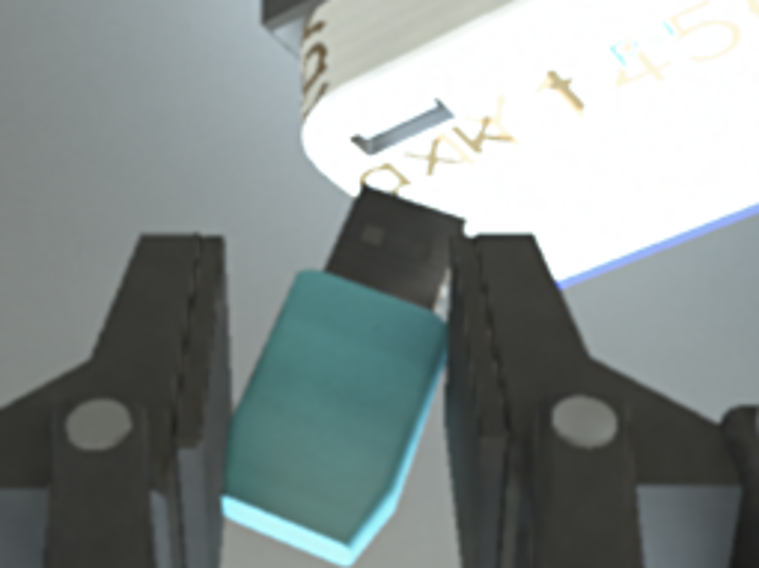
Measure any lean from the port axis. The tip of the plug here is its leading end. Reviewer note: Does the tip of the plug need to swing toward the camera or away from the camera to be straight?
The tip needs to swing 4° away from the camera.

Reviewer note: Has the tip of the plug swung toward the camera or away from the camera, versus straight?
The tip has swung 4° toward the camera.

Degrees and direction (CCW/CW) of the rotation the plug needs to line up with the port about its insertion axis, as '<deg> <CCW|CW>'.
36 CCW

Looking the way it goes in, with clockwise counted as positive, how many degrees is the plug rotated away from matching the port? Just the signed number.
+36

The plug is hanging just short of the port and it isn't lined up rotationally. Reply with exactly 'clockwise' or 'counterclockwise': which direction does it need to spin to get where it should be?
counterclockwise

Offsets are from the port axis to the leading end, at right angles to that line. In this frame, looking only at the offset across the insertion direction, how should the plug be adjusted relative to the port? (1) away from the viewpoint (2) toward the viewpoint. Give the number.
1

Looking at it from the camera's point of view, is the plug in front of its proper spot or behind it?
front

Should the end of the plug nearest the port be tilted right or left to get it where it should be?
left
